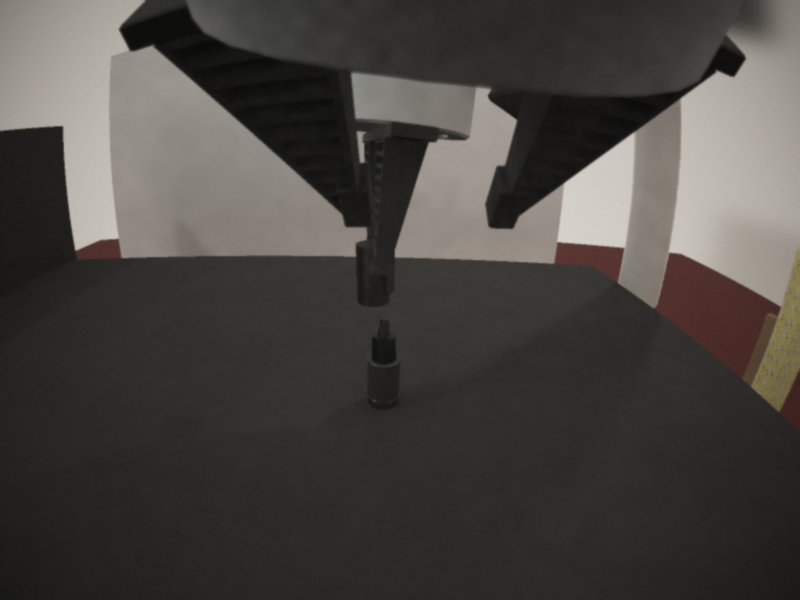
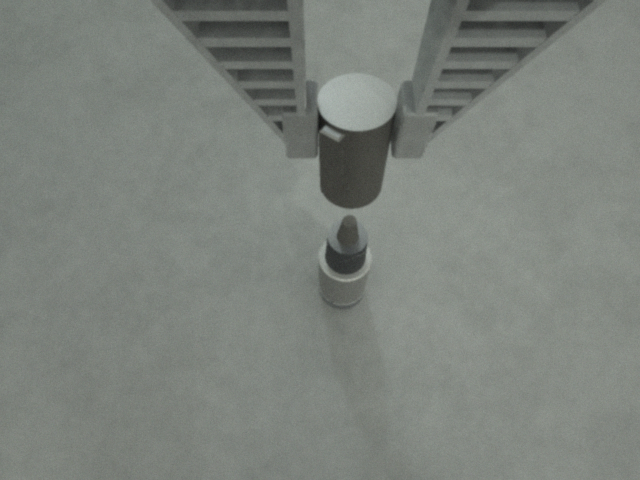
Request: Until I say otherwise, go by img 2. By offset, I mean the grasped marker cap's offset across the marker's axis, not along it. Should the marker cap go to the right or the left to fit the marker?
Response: It should go to the right.

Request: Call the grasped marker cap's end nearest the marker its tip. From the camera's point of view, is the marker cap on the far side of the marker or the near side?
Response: The far side

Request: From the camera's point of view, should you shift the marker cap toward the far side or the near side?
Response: The near side
